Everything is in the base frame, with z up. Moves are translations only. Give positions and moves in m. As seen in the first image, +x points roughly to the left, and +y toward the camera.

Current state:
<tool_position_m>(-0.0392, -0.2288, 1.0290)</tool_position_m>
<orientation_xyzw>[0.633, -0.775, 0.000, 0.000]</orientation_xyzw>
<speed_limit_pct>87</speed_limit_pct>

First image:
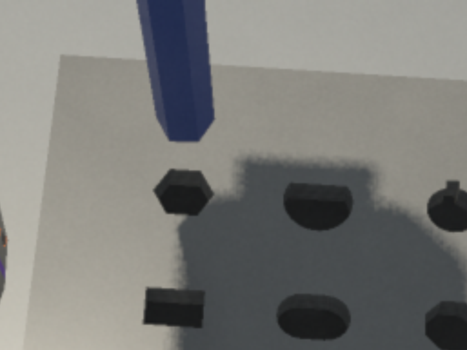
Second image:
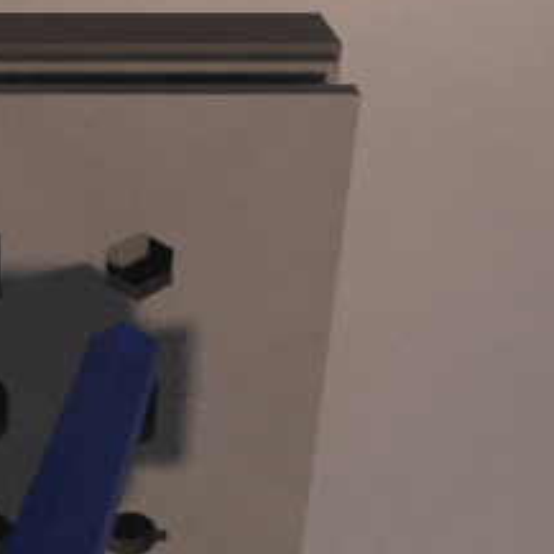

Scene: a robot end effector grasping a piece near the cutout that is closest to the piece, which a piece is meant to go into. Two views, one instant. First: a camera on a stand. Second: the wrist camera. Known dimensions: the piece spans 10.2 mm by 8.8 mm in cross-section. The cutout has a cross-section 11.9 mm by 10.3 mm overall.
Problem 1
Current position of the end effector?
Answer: (-0.0392, -0.2288, 1.0290)

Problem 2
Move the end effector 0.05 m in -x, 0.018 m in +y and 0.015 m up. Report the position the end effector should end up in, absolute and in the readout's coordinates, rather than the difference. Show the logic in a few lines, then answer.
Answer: Now at (-0.0392, -0.2288, 1.0290)
Move by (-0.0500, 0.0180, 0.0150)
x: -0.0392 - 0.0500 = -0.0892
y: -0.2288 + 0.0180 = -0.2108
z: 1.0290 + 0.0150 = 1.0440
So: (-0.0892, -0.2108, 1.0440)
